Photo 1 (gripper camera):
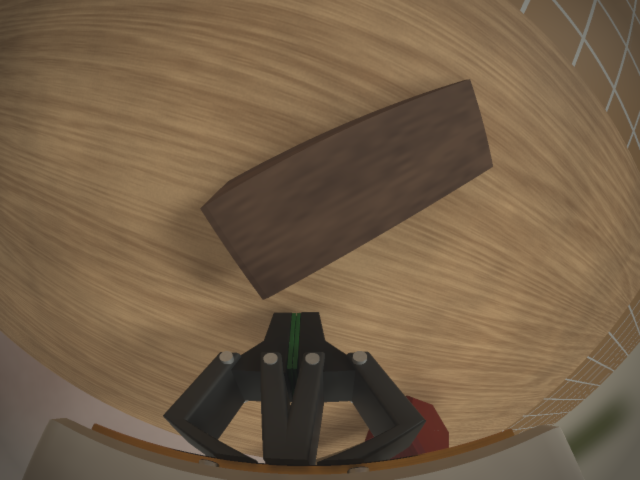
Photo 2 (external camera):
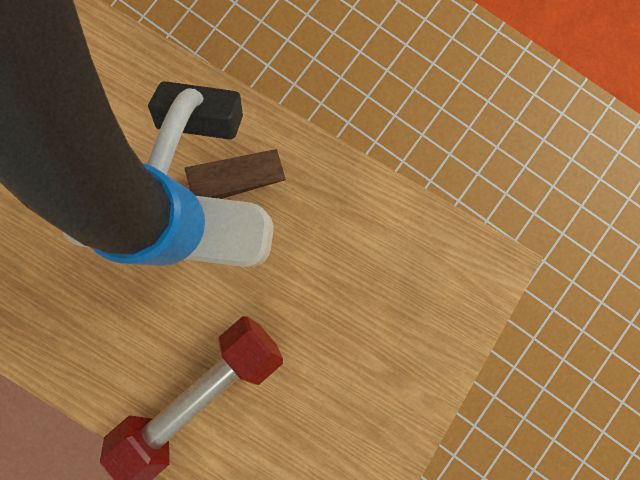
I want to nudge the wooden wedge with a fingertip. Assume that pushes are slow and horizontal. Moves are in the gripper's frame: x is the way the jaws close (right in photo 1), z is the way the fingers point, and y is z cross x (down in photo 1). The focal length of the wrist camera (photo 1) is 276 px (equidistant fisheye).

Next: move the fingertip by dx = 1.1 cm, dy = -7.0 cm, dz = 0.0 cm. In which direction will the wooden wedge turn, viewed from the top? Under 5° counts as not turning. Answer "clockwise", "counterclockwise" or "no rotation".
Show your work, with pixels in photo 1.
The push goes from (298, 330) to (319, 155).
In photo 1, it goes mostly up.
The center of mass is at (337, 188).
The push's line passes left of the center of mass.
Pushing up, left of the center of mass, turns it clockwise.
Answer: clockwise

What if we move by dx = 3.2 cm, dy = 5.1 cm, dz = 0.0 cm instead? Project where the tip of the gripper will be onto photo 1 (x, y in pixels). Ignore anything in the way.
(364, 389)
